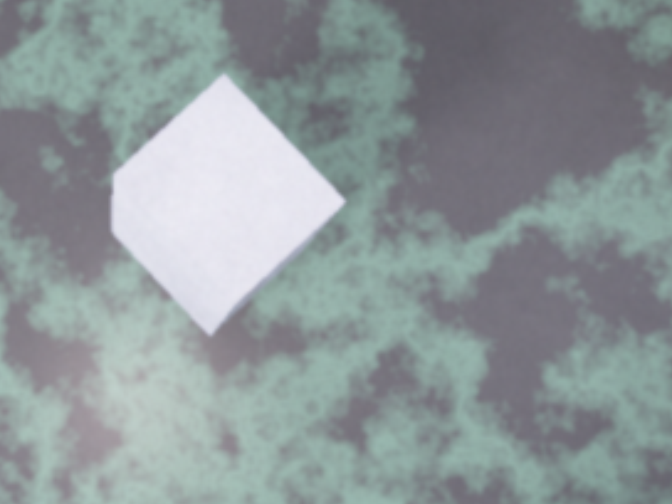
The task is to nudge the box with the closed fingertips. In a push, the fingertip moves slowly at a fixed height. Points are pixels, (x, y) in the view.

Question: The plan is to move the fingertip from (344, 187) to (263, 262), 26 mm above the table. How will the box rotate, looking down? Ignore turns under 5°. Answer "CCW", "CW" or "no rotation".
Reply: CW
